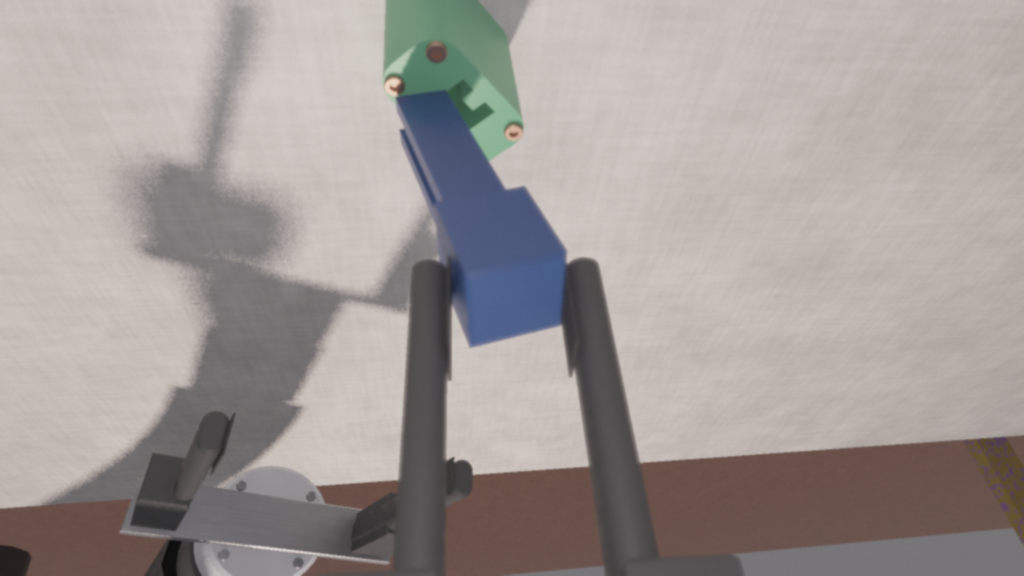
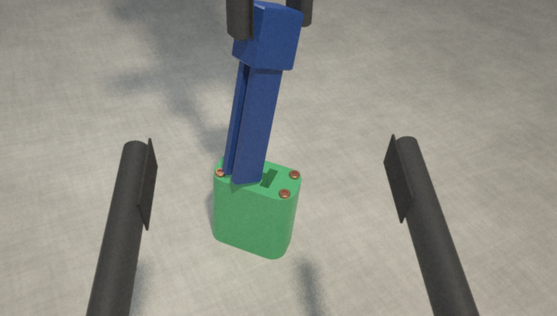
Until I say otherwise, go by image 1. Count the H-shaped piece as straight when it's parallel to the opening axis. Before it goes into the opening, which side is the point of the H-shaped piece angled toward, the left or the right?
It's angled toward the left.

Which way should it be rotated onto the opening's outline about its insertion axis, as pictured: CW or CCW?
CCW

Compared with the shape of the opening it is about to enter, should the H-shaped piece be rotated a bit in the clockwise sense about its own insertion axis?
No

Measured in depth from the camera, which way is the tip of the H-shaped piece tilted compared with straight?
Away from the camera

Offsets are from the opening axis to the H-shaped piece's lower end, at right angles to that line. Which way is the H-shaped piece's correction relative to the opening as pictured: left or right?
Right

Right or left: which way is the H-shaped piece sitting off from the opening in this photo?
left

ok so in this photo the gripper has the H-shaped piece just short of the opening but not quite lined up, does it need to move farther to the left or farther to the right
farther to the right
